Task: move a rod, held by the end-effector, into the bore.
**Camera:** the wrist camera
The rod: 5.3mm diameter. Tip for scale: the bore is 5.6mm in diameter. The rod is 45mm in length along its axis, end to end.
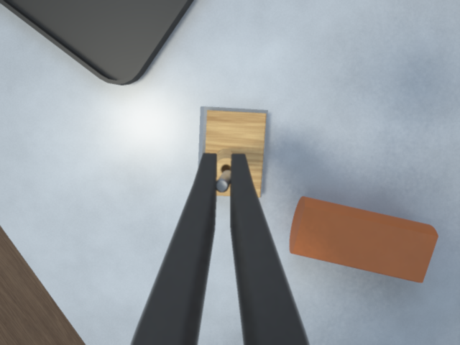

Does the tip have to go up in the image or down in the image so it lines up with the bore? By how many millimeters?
0.8 mm up

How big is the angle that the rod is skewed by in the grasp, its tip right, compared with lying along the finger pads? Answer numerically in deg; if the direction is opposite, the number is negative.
3

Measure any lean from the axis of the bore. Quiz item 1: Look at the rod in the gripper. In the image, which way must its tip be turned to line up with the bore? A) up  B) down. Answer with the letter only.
A

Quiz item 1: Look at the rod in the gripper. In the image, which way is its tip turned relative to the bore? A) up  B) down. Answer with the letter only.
B
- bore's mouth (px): (226, 169)
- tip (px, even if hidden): (227, 175)
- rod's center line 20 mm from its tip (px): (225, 179)
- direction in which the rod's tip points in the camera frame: [0.04, -0.08, 1.00]

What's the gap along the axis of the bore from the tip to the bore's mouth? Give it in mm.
Hard to tell from nearly end-on: roughly 5 to 26 mm. A look from the side would settle it.
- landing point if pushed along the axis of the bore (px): (227, 171)
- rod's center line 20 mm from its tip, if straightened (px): (228, 183)
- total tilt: 7°
